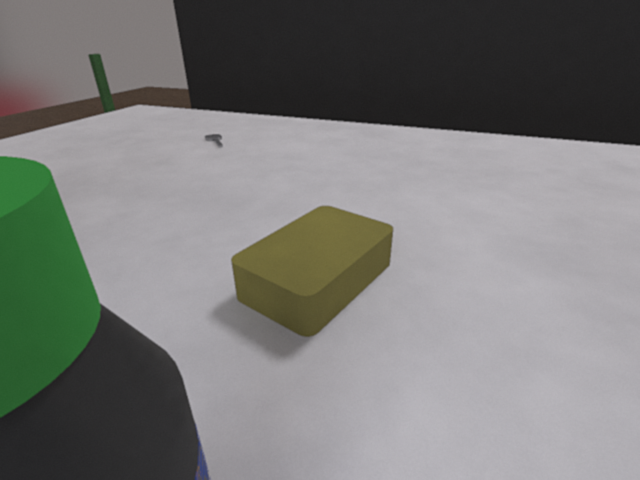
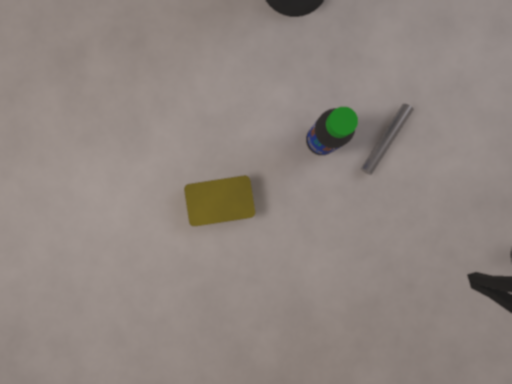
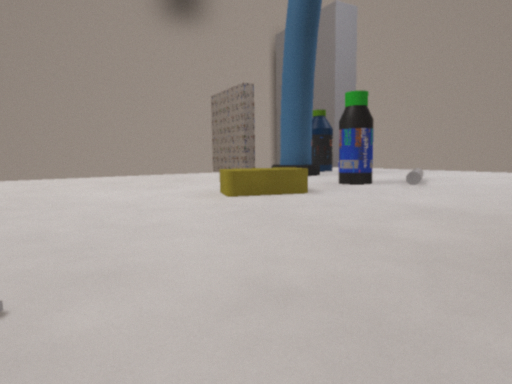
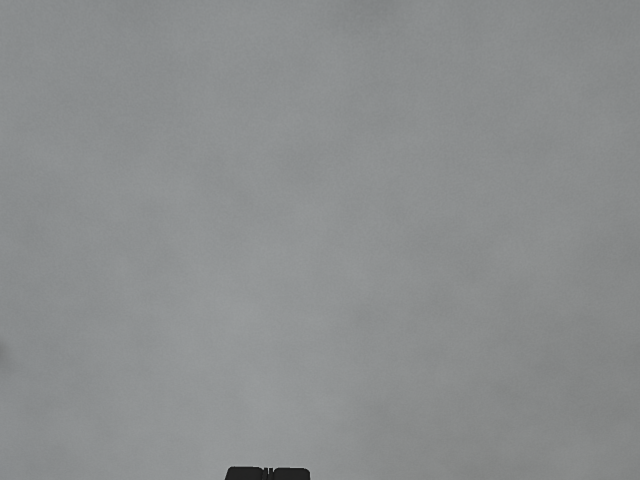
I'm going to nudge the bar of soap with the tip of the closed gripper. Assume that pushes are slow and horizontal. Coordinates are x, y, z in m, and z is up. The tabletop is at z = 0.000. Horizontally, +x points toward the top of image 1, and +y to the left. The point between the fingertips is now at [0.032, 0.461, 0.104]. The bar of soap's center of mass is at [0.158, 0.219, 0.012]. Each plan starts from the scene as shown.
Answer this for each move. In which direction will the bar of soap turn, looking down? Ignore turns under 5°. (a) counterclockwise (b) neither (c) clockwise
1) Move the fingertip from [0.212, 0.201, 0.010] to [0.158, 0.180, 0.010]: c
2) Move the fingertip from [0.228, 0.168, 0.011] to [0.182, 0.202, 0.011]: b
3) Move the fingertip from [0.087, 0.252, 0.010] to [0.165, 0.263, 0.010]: c
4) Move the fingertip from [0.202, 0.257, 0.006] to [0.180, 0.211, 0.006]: c
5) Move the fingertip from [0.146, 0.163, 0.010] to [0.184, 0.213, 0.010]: a
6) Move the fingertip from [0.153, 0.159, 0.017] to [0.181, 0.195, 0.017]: a
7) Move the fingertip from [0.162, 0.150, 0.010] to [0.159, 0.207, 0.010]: a
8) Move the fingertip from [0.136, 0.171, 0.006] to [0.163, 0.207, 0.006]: a
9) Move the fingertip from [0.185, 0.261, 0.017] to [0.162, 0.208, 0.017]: c
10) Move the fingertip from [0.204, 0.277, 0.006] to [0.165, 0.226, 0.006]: b
